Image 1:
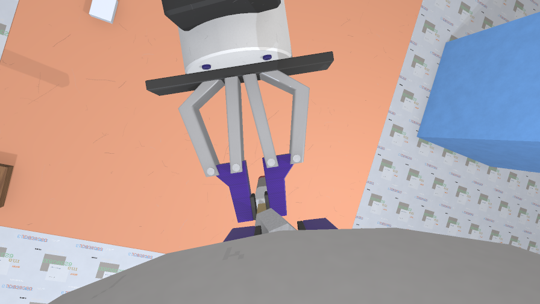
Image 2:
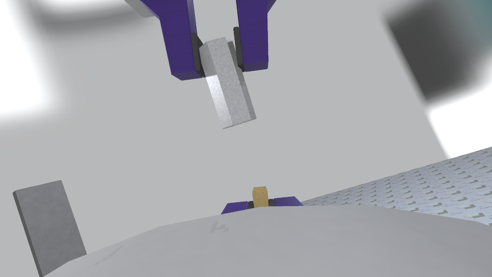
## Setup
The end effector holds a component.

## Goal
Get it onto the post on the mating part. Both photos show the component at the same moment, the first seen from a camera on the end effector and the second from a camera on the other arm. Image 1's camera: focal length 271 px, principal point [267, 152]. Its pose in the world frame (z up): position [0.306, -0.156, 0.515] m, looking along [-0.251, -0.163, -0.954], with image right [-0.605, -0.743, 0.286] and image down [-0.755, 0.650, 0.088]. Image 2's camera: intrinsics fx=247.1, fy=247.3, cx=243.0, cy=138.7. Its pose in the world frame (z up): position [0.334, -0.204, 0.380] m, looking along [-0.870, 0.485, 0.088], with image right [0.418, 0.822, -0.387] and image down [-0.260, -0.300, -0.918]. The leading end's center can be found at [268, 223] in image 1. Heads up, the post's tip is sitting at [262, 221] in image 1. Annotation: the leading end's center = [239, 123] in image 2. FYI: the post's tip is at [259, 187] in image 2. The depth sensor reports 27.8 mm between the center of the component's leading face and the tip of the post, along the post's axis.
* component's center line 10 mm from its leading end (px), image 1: [272, 228]
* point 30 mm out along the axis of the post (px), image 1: [260, 242]
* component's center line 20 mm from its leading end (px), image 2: [224, 76]
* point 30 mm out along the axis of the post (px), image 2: [251, 118]
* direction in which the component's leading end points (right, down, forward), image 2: [0.30, 0.95, 0.05]
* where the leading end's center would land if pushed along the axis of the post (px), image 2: [247, 192]
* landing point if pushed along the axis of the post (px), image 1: [268, 207]
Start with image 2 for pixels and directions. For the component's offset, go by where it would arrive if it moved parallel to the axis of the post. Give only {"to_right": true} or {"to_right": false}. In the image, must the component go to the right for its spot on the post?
{"to_right": true}
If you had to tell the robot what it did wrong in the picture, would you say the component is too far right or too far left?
I'd say it's too far left.
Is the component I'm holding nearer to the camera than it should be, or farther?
It's nearer than it should be.
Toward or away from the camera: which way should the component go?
Away from the camera
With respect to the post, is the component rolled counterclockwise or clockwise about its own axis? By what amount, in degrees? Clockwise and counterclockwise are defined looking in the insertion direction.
16.1° clockwise
